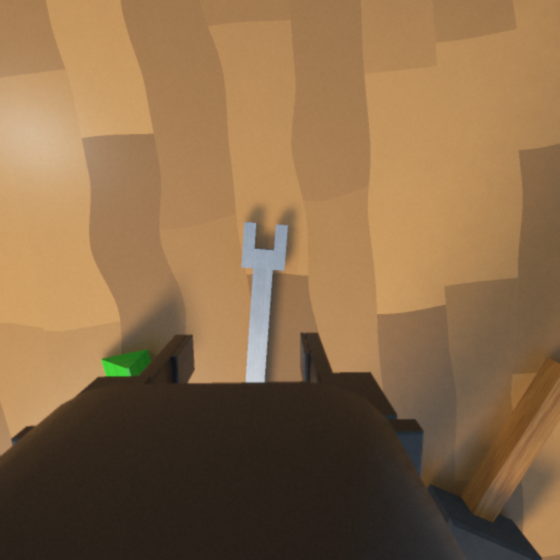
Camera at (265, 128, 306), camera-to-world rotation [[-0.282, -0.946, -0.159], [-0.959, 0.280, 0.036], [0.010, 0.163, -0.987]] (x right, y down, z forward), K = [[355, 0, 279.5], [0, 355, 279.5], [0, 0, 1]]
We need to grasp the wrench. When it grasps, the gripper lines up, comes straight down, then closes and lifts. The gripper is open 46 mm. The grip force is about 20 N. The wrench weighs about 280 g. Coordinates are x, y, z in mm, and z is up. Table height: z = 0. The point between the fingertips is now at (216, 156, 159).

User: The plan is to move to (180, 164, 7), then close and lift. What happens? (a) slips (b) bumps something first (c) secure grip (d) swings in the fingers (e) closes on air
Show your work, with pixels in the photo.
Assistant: Open fingertips: (238, 328) and (291, 328)
Their height above the table: 7 mm
Way in: clear.
The fingers overlap it by 3 mm from their tips.
Width at the pads: 17 mm
Once gripped, the pads press on it head-on.
Weight: about 280 g
Center of mass: (259, 326), 1 mm horizontally from the middle of where it's gripped
The pads can hold that.
Answer: c
